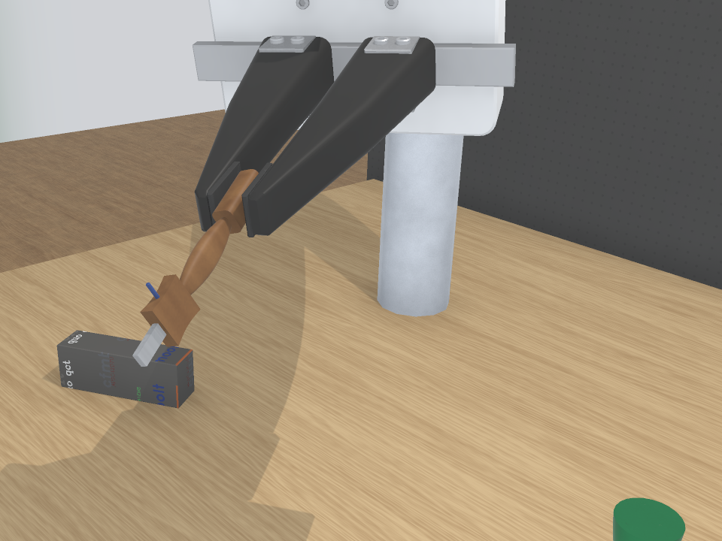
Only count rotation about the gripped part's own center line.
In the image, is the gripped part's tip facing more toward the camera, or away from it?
toward
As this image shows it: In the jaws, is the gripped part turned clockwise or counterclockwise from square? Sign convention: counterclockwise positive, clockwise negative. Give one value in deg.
18
